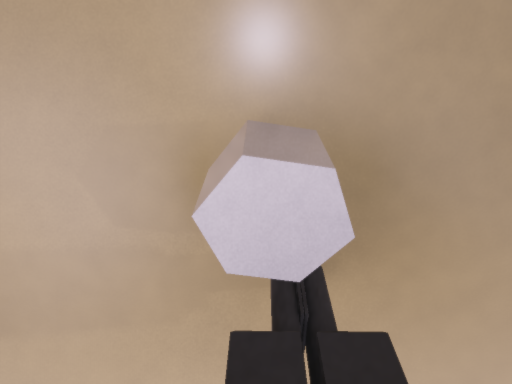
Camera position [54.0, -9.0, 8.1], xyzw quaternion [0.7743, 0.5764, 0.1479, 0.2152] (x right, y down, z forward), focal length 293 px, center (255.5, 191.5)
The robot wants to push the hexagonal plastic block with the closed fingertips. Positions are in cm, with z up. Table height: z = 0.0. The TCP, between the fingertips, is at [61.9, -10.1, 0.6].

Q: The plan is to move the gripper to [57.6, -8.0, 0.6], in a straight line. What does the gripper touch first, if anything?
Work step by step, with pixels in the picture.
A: Path of the gripper's tip: [295, 278] to [333, 157]
Height above the table: 0.6 cm to 0.6 cm
After 1.0 cm, a finger hits the hexagonal plastic block at [299, 281].
Answer: The hexagonal plastic block

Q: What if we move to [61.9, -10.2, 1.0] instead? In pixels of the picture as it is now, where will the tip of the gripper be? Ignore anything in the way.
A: [293, 288]
